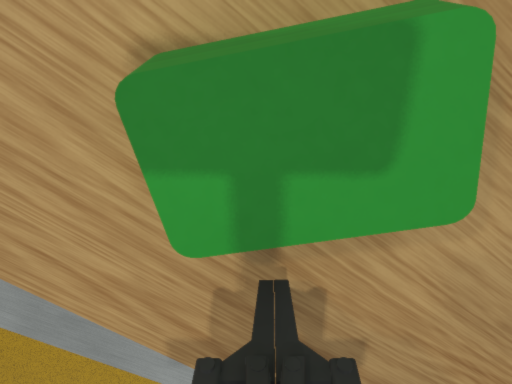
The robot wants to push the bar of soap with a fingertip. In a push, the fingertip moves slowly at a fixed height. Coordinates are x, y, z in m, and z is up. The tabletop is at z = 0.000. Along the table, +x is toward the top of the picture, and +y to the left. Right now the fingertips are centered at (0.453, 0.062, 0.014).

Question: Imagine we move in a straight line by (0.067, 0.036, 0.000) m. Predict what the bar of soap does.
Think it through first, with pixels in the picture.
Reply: The push goes from (274, 298) to (161, 139).
In the picture, it goes mostly up.
The center of mass is at (302, 137).
The push's line passes left of the center of mass.
Pushing up, left of the center of mass, turns it clockwise.
Answer: It slides, and turns clockwise by about 40° (seen from above).
